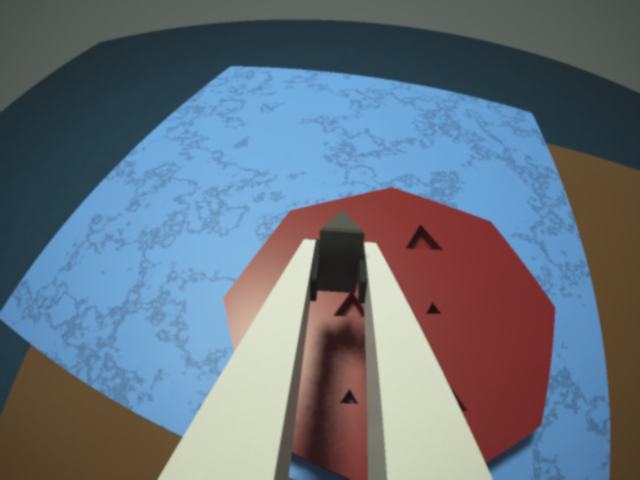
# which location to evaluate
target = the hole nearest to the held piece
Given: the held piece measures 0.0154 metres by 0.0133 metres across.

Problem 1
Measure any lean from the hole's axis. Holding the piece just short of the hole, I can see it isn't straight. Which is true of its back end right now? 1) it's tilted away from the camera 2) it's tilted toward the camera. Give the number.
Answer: 1
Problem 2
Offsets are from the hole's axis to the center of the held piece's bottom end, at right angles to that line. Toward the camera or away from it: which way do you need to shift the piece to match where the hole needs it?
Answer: Away
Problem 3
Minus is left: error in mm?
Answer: -8 mm
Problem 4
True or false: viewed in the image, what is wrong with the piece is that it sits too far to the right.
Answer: False
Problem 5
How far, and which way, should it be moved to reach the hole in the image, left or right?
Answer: 8 mm right
